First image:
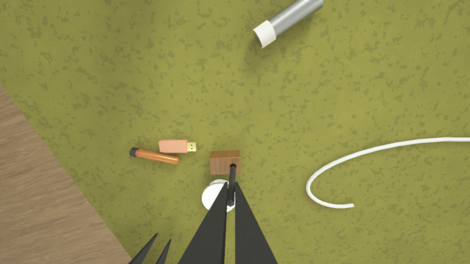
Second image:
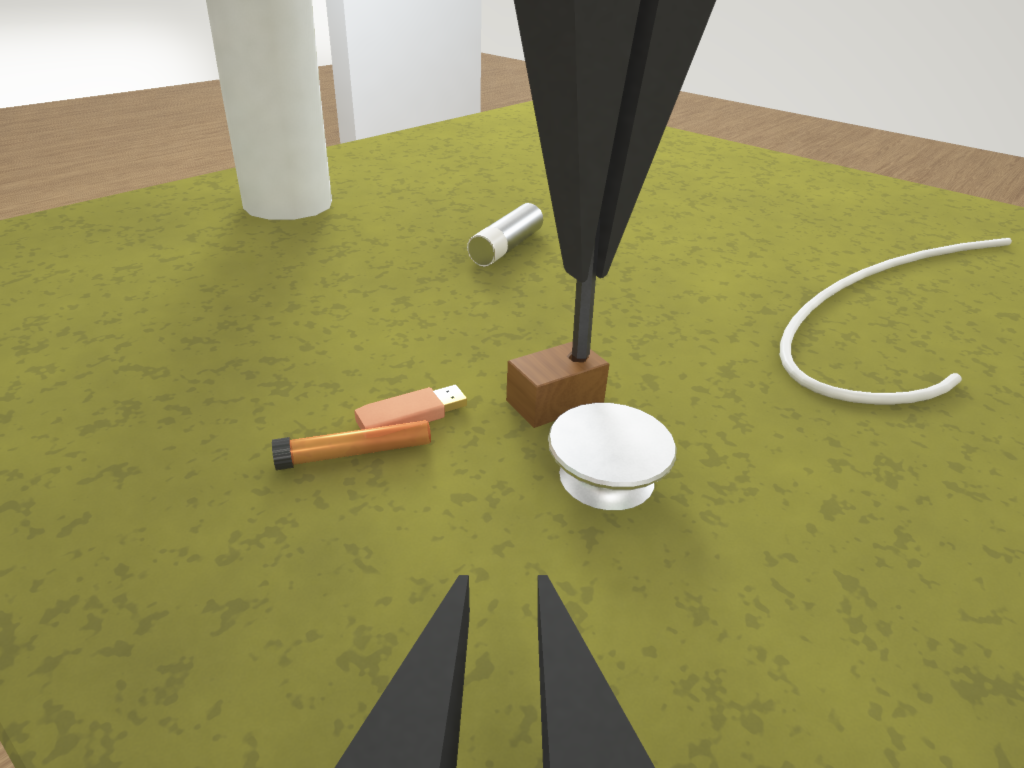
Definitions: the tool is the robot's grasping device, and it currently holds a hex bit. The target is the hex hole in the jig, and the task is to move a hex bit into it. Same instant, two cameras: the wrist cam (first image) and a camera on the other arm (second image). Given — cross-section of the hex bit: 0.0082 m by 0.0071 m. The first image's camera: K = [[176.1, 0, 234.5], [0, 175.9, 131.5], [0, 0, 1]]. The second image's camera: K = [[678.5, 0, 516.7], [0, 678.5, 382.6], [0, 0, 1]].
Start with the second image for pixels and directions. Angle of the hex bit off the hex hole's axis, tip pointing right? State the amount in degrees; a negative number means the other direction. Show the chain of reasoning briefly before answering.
Tip at (580, 355)
30 mm back along its center line: (584, 295)
If it were straight, that would be at (587, 296)
The difference has a component of 2.4 px left
At about 2.34 px/mm, that's 2.4 / 2.34 = 1.0 mm
Its back end leans asin(1.0 / 30) = 2° that way, so its tip points right
So: 2

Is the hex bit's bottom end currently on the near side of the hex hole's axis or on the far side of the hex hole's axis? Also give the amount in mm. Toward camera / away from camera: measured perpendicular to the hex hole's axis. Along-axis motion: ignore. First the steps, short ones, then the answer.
The second image: tip at (580, 355), hex hole at (578, 356)
The first image: tip at (233, 168), hex hole at (232, 166)
Let g be the gap along the axis, d the offset away from the second image's camera, and s the offset to the right in the second image
s ≈ 1.2 mm
In the second image it looks 0.9 mm out along the axis: 0.85 g + 0.53 d = 0.9
In the first image it looks 2.2 mm out along the axis: 0.49 g - 0.7 d + 0.51 s = 2.2
Solving: g = 1.7 mm, d = -1.1 mm
So: near side, 1.1 mm
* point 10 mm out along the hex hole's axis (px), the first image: (232, 170)
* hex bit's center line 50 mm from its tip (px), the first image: (231, 193)
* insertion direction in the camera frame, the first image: [0.00, -0.31, 0.95]
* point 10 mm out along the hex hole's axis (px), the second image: (580, 338)
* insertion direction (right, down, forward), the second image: [-0.04, 0.82, 0.57]
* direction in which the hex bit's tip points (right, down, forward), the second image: [-0.01, 0.82, 0.57]
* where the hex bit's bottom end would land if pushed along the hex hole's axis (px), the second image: (580, 358)
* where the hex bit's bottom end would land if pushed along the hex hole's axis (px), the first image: (233, 167)
